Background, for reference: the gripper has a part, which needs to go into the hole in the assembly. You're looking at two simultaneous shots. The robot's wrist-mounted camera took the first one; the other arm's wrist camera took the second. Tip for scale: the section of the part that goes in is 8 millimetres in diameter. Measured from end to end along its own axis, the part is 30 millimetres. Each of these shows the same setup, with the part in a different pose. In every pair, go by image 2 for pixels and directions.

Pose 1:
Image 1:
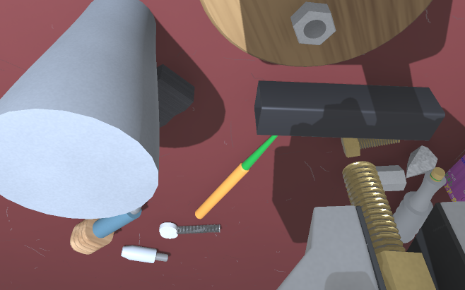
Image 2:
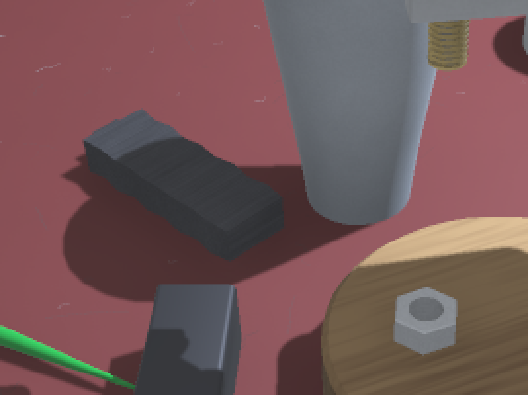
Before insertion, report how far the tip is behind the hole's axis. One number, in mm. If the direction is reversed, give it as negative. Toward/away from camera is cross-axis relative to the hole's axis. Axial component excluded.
2.3

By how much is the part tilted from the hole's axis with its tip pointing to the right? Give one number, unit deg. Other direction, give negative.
1
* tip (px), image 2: (447, 61)
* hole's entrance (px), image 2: (425, 309)

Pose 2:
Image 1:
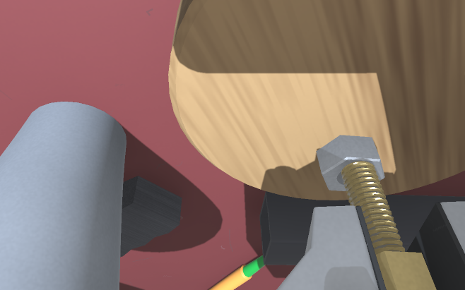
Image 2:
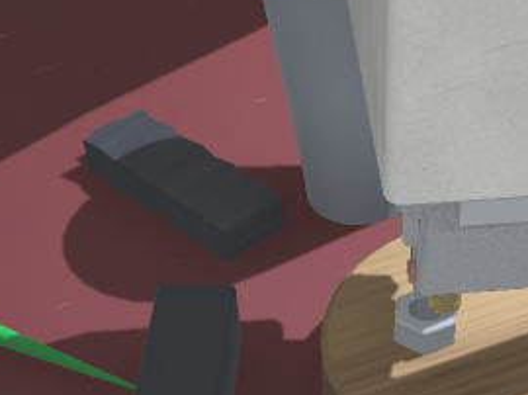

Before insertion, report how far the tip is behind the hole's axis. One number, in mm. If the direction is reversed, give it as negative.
1.0

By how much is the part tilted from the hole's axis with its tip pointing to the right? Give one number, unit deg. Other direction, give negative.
0
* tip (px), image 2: (444, 303)
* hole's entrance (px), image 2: (425, 309)

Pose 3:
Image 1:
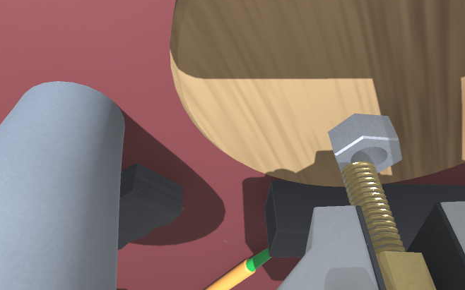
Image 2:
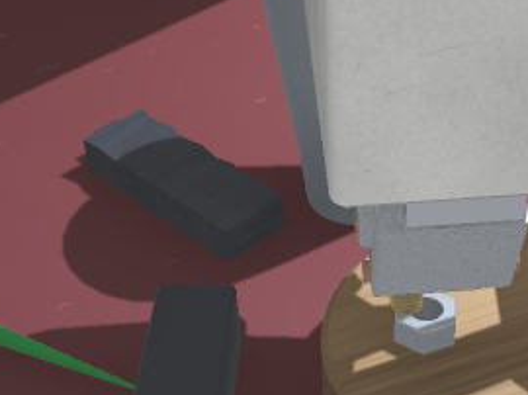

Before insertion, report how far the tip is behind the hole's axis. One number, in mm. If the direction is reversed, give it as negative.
1.1

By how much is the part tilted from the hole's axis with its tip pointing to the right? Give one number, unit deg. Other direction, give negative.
0
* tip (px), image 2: (406, 304)
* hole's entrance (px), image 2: (425, 309)
